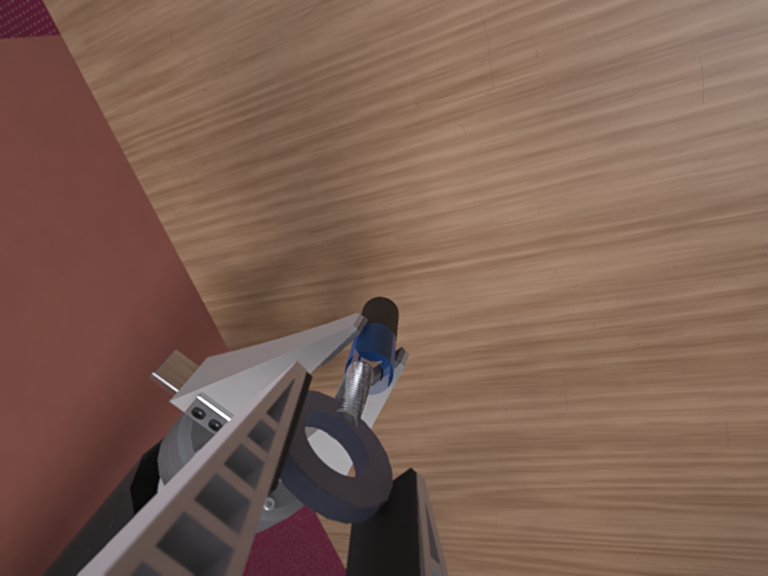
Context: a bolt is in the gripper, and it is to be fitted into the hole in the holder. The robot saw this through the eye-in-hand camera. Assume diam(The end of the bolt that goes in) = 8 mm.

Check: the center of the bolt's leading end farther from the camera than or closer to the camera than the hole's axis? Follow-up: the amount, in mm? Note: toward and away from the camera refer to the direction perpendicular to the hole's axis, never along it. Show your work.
Tip at x=360, y=373, hole at x=369, y=373
Gap along the axis ≈ 2.0 mm
Pushed straight in, it lands at x=361, y=370
Its miss has a component of 1.5 px closer to the camera
Scale that way ≈ 3.14 px/mm
Offset = 1.5 / 3.14 = 0.5 mm
Answer: 0.5 mm closer
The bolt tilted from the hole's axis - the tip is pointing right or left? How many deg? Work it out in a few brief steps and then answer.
Tip at x=360, y=373
50 mm back along its center line: x=317, y=485
If it were straight, that would be at x=331, y=500
The difference has a component of 16.7 px left
At about 5.4 px/mm, that's 16.7 / 5.4 = 3.1 mm
Its tail end leans asin(3.1 / 50) = 4° that way, so its tip points right
Answer: 4 degrees right
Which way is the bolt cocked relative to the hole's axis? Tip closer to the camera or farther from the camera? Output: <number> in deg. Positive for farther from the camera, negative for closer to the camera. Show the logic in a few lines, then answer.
If it were straight, the bolt would be seen about 28° from end-on
It's seen about 26° from end-on
Its tail end leans 28 - 26 = 2° closer to the camera, so its tip points farther from the camera
Answer: 2
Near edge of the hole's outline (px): x=371, y=360
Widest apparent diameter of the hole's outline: 29 px
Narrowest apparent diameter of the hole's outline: 25 px
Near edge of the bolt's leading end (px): x=363, y=361
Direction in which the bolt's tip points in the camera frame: [0.11, -0.24, 0.96]
